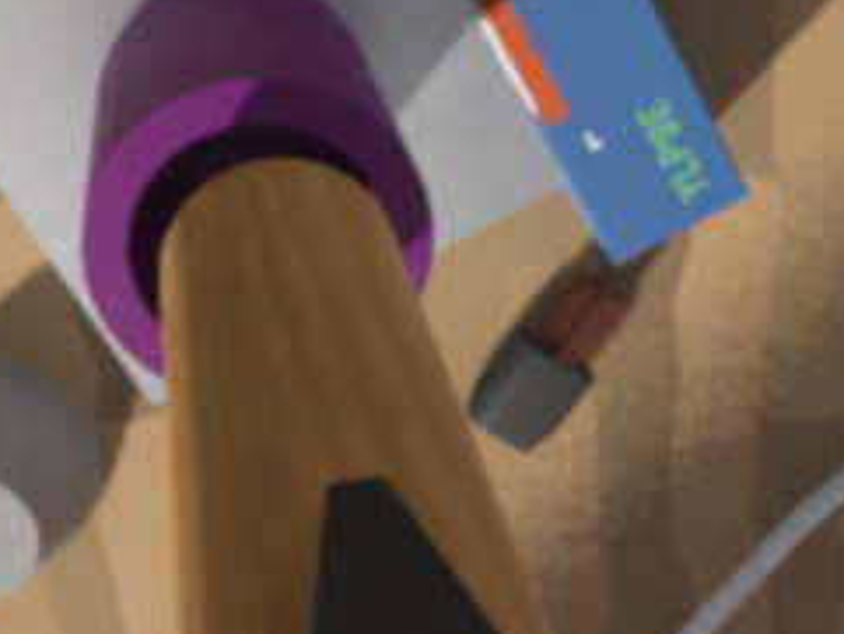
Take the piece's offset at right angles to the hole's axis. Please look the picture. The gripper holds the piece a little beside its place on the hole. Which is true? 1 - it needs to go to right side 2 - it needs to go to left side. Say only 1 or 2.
2
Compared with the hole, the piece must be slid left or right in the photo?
Left
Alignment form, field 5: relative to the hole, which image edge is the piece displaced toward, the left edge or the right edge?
Right edge
